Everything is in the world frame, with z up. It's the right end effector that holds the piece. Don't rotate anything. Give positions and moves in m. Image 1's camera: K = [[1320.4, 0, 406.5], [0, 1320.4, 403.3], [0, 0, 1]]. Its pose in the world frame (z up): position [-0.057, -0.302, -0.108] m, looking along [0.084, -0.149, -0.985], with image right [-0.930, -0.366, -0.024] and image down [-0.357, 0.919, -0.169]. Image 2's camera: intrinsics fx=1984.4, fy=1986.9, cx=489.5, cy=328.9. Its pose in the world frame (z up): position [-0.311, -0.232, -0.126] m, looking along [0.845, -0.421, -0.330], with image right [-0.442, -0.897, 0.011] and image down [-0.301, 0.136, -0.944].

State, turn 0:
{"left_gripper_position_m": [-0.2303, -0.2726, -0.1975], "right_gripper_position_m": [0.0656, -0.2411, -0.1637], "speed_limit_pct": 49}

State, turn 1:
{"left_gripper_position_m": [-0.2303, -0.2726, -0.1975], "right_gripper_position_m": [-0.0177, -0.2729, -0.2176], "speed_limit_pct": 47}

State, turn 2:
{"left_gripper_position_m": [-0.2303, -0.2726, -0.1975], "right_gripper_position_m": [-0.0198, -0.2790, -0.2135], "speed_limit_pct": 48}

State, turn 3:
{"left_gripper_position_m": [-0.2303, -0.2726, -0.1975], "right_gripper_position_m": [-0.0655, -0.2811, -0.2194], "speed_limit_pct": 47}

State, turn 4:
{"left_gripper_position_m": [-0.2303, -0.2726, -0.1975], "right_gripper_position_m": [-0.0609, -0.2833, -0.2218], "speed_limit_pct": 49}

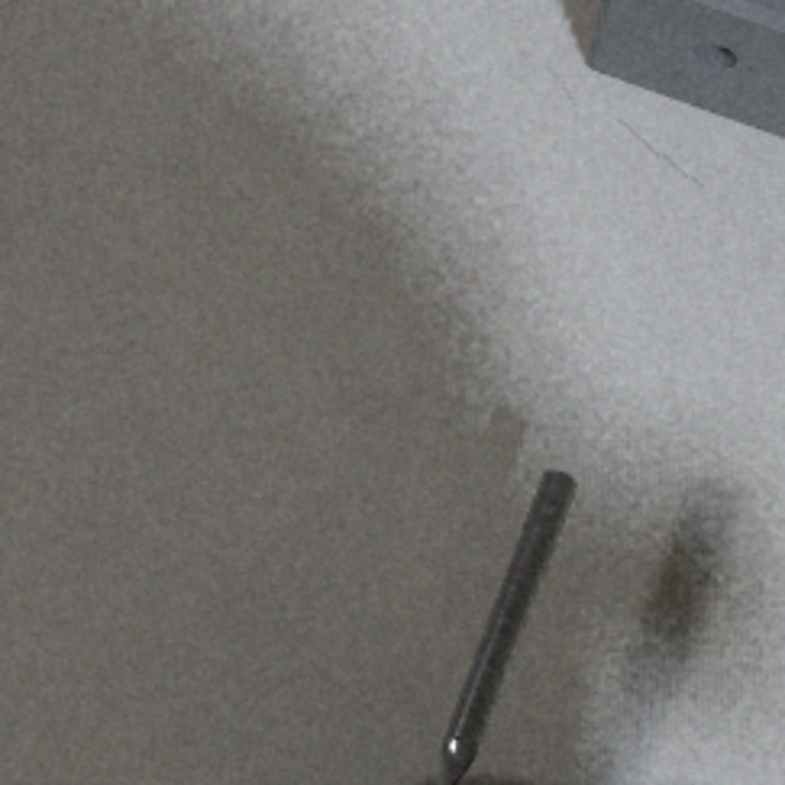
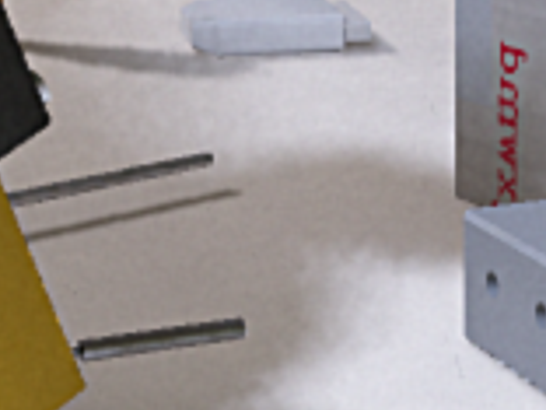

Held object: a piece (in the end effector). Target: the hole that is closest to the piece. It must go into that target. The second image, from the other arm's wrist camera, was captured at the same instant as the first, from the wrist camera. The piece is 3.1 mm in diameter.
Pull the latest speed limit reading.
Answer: 49%
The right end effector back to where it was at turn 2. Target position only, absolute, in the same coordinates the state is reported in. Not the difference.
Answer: [-0.0198, -0.2790, -0.2135]
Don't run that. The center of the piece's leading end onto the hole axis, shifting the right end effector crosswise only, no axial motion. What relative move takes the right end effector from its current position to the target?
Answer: [0.0004, 0.0000, 0.0010]
